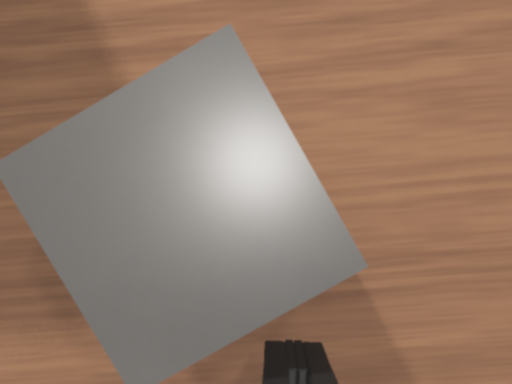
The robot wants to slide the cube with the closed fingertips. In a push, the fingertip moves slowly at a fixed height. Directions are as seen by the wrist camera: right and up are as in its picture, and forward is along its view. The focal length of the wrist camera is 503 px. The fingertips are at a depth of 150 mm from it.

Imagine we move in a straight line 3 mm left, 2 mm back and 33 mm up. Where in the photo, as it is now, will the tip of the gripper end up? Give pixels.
[283, 239]

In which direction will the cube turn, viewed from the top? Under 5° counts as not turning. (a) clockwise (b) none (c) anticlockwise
c
